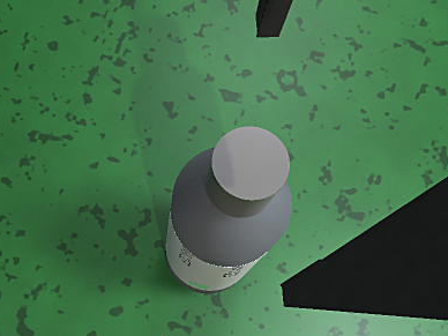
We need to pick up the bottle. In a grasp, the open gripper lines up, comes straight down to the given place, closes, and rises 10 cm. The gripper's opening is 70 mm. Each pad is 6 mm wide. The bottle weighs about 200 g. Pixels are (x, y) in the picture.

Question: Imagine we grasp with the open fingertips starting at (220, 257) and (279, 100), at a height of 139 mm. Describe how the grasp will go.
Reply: It's held firmly, and lifts cleanly.
